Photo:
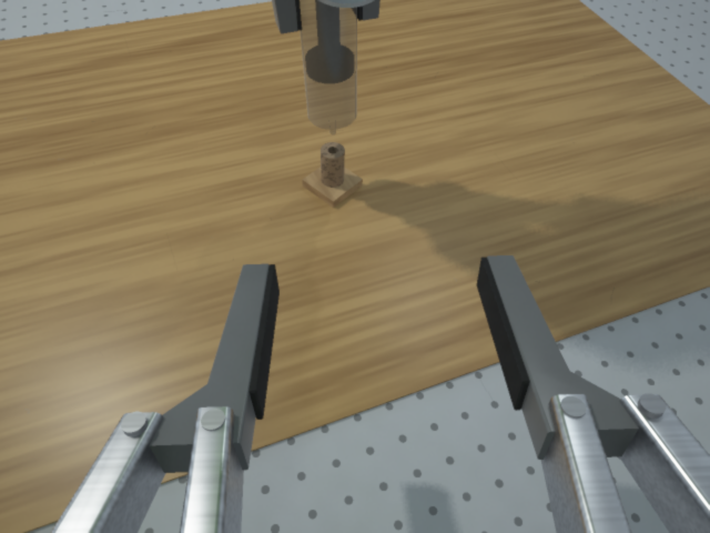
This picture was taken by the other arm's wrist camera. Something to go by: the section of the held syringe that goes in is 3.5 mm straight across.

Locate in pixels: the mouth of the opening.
(332, 150)
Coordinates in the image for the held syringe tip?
(333, 133)
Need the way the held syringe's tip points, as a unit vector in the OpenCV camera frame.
[0.00, 0.59, 0.81]
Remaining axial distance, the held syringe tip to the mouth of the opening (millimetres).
10 mm
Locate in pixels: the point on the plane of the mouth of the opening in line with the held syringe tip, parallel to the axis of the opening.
(333, 148)
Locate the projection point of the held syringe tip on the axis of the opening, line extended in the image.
(332, 134)
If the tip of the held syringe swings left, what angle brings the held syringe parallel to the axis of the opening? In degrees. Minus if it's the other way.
2
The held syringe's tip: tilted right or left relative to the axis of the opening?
Right
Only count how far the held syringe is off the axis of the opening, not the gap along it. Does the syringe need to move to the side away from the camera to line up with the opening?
No
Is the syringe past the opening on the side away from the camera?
Yes
